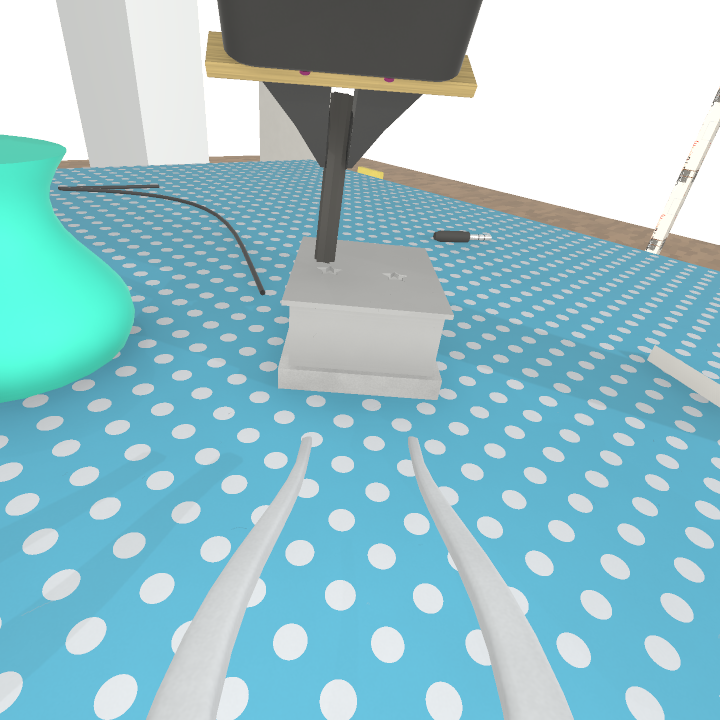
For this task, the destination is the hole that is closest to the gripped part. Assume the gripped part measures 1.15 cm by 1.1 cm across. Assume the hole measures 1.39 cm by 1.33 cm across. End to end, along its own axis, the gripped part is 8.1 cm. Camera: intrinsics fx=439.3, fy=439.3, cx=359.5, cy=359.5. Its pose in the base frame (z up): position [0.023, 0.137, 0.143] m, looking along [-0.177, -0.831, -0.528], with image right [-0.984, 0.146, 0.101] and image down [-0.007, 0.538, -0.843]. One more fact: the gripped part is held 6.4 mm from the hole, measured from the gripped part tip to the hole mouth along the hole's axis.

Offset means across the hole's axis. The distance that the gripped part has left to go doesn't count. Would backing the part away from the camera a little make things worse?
No
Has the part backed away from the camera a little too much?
No
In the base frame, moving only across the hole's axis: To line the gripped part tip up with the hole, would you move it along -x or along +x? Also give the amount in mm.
-x, 3.9 mm
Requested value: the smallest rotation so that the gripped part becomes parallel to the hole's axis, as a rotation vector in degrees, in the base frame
[-6, 4, 0]
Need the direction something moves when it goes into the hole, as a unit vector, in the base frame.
[0.00, 0.00, -1.00]
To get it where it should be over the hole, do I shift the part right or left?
right
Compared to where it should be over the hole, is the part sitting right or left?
left
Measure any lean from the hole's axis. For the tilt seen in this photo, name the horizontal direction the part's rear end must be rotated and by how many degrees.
Left, 3°
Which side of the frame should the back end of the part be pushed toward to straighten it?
Left
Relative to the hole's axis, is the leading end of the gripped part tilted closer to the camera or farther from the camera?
Closer
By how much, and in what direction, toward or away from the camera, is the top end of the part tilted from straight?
6° away from the camera
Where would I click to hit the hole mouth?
x=329, y=270
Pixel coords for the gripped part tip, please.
x=324, y=260
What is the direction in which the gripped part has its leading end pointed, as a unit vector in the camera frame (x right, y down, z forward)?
[-0.15, 0.89, 0.43]
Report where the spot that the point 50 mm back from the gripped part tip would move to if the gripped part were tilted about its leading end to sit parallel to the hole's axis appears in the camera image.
x=329, y=164
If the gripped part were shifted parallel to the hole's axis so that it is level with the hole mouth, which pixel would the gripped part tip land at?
x=323, y=271
